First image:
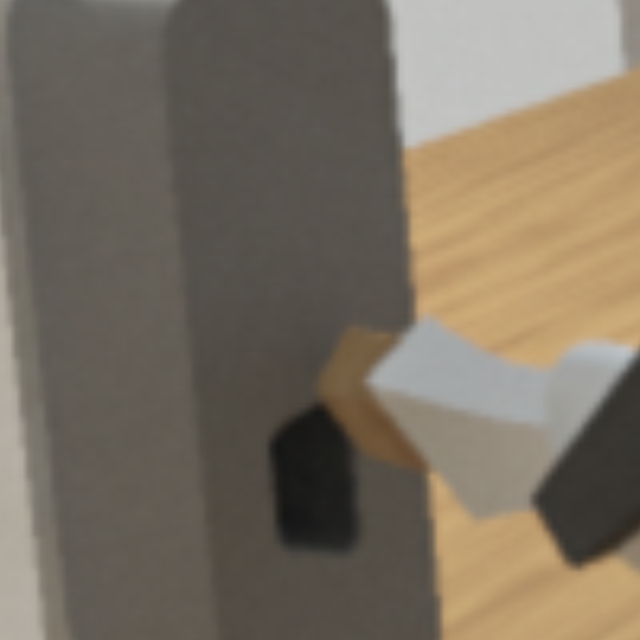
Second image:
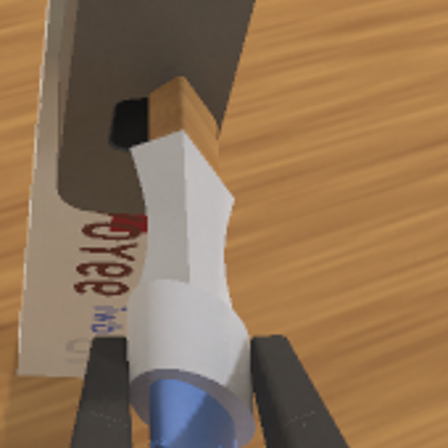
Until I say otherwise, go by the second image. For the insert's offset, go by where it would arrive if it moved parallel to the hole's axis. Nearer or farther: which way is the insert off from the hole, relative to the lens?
Nearer
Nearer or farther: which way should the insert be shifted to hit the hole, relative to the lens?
Farther
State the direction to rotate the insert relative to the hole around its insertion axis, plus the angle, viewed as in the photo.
clockwise, 34°
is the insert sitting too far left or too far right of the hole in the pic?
too far right
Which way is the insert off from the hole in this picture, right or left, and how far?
Right, 6.1 mm
